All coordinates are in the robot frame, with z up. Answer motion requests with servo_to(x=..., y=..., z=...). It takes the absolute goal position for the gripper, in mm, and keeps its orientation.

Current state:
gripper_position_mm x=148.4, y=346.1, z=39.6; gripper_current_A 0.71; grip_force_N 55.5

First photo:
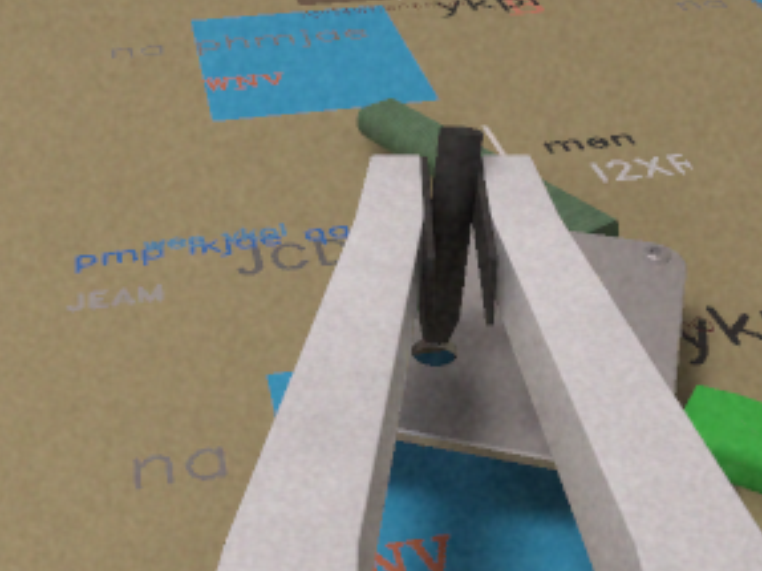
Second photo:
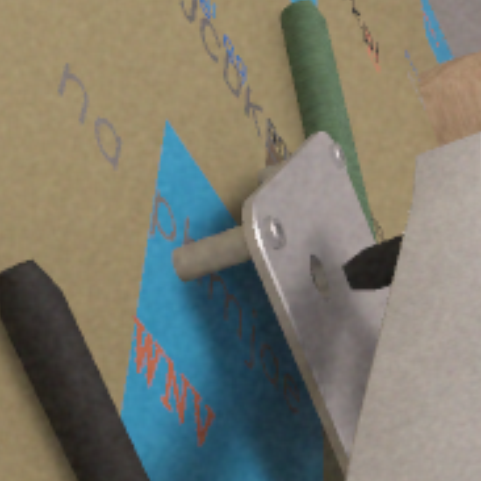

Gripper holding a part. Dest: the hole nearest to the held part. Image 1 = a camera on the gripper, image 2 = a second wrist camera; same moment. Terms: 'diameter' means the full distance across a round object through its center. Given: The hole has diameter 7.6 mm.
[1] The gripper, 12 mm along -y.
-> servo_to(x=148.4, y=334.1, z=39.6)
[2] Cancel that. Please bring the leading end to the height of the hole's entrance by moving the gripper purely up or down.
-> servo_to(x=148.4, y=346.1, z=34.9)
